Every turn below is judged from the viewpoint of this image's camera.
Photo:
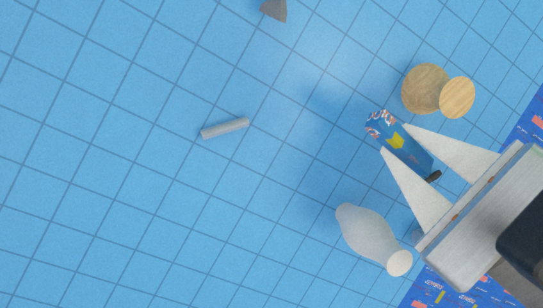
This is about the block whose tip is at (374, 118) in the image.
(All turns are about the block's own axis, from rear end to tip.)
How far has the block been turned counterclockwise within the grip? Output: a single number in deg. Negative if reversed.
32
